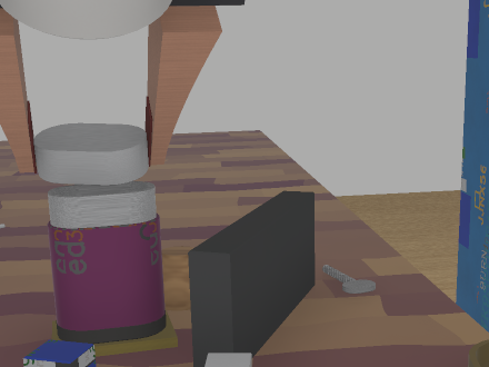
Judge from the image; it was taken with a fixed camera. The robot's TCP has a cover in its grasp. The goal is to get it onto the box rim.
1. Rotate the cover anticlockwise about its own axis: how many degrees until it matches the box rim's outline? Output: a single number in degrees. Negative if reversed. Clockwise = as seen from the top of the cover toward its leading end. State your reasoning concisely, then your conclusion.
Across its leading end, its midline runs from (41, 167) to (147, 171)
Matched to the box rim, that would run from (38, 175) to (148, 163)
So it's rolled about 20° clockwise
So: 20
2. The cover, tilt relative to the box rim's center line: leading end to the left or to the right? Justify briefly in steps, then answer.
Leading end at (94, 169)
10 mm back along its center line: (91, 149)
If it were straight, that would be at (92, 147)
The difference has a component of 0.8 px to the left
At about 2.21 px/mm, that's 0.8 / 2.21 = 0.4 mm
Its top leans asin(0.4 / 10) = 2° that way, so its leading end points to the right
So: right
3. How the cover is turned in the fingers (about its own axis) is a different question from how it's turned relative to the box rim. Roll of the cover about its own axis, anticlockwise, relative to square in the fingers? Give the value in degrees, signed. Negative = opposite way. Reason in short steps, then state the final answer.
Across its leading end, its midline runs from (41, 167) to (147, 171)
Square in the fingers, that would run from (38, 175) to (148, 163)
So it's rolled about 20° clockwise
So: -20
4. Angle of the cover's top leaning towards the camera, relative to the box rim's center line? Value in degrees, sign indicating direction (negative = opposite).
14
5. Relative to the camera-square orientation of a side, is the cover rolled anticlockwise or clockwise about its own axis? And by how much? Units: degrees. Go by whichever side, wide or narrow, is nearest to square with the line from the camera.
clockwise, 19 degrees
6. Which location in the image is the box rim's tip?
(101, 188)
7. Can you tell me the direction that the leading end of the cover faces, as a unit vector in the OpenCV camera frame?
[0.02, 0.88, 0.48]
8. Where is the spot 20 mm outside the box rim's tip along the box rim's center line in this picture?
(98, 144)
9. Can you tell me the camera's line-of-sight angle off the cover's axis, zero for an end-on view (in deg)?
67 degrees
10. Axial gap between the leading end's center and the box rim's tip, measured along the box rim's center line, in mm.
6.8 mm
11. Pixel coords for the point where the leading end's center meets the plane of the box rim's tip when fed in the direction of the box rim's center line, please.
(95, 183)
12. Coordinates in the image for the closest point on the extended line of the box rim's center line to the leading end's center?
(100, 173)
